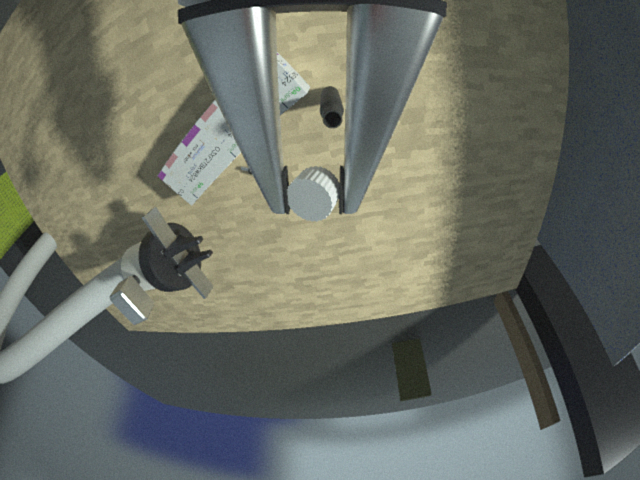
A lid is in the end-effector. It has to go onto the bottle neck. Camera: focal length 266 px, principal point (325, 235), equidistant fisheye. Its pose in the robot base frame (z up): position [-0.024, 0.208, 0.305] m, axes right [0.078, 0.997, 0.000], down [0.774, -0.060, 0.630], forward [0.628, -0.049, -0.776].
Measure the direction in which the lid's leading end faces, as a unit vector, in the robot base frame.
[0.01, 0.33, -0.95]
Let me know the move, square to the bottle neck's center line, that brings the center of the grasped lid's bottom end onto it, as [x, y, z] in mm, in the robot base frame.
[-9.2, 8.6, 0.0]
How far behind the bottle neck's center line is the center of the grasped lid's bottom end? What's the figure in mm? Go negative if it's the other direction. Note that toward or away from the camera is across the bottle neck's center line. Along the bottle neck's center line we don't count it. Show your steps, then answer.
Leading end at (318, 187), bottle neck at (332, 119)
Gap along the axis ≈ 83.4 mm
Pushed straight on, it lands at (321, 132)
Its miss has a component of 12.7 px away from the viewer
Scale that way ≈ 1.32 px/mm
Offset = 12.7 / 1.32 = 9.6 mm
So: 9.6
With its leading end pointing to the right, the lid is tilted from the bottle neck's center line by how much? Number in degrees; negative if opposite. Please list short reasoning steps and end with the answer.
Leading end at (318, 187)
10 mm back along its center line: (310, 198)
If it were straight, that would be at (318, 198)
The difference has a component of 7.8 px to the left
At about 2.41 px/mm, that's 7.8 / 2.41 = 3.2 mm
Its tail end leans asin(3.2 / 10) = 19° that way, so its leading end points to the right
So: 19
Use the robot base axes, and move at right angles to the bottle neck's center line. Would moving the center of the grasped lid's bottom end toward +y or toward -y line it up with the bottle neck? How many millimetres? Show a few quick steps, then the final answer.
Move to the right ≈ 8.0 mm, along [0.06, 1.00, 0.00]
Move away from the viewer ≈ -9.7 mm, along [1.00, -0.06, 0.00]
y: 8.0 × 1.0 + -9.7 × -0.06 = 8.6 mm
So: 8.6 mm +y
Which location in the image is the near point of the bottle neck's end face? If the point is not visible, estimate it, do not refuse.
(332, 109)
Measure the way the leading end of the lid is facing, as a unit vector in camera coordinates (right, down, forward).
[0.33, -0.61, 0.73]
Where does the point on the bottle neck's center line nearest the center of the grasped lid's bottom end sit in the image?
(336, 167)
